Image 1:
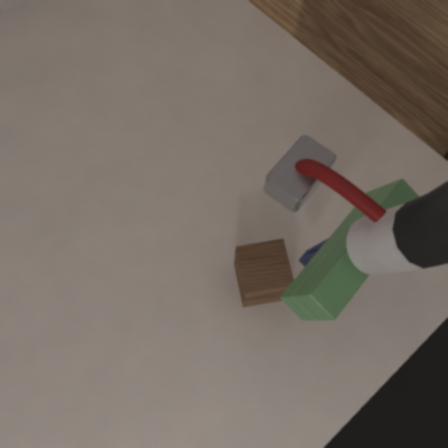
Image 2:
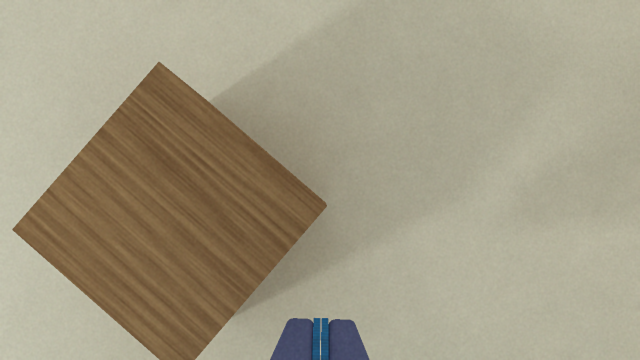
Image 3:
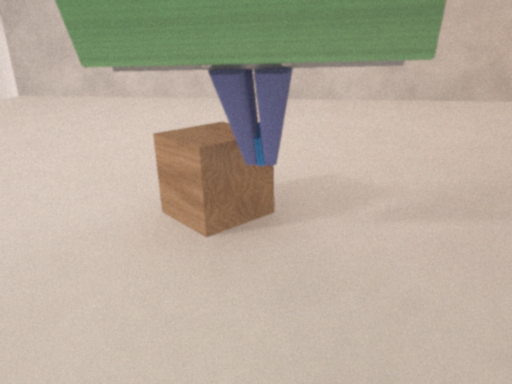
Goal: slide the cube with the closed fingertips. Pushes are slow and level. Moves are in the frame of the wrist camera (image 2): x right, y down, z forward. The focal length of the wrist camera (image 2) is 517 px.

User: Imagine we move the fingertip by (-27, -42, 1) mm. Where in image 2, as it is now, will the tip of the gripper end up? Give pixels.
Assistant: (213, 172)

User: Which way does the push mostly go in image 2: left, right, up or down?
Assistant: up

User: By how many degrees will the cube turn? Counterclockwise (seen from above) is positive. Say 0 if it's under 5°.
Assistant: 35

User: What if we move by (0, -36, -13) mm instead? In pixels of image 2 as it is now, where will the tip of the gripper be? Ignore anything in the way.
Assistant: (320, 199)

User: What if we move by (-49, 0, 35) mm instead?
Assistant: (166, 308)

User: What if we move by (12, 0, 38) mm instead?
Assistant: (357, 306)

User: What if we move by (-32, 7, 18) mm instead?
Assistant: (207, 346)
